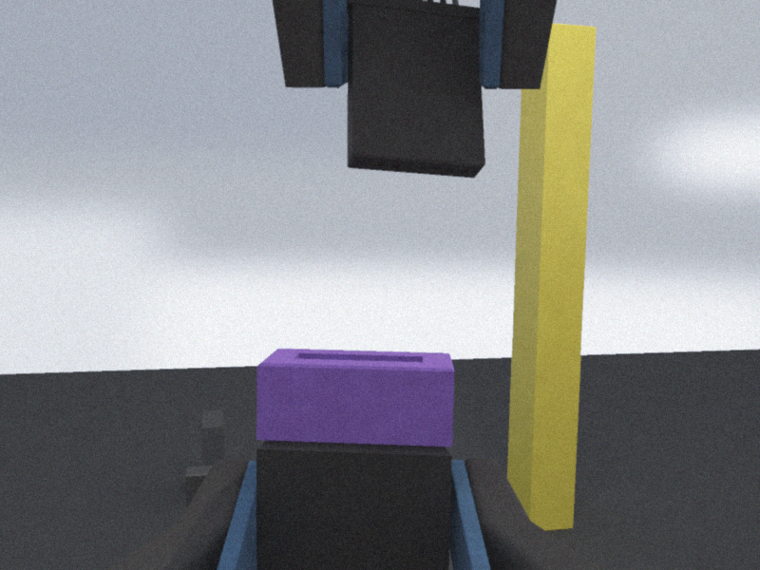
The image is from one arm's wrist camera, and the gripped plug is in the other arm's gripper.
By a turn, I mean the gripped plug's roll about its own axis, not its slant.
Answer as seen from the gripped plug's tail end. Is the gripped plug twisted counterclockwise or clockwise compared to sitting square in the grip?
Counterclockwise
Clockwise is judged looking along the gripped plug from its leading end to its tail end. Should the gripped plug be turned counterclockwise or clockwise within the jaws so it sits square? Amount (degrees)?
Counterclockwise, 14.6 degrees
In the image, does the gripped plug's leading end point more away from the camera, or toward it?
Toward
